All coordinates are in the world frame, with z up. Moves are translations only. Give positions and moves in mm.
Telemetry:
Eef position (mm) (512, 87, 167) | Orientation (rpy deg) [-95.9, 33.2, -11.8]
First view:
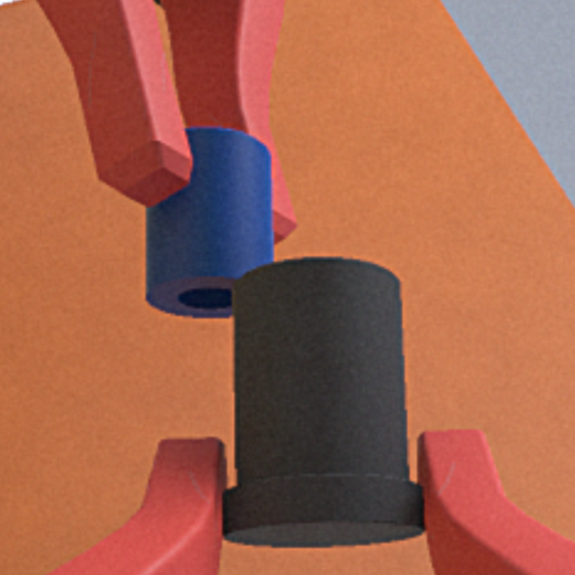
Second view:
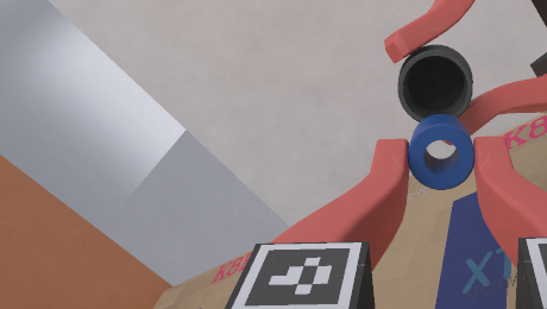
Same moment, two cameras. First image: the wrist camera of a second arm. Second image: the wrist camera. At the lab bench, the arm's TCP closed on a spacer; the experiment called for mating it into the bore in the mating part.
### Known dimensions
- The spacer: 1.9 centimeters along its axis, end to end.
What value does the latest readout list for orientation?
[-95.9, 33.2, -11.8]
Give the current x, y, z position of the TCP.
(512, 87, 167)
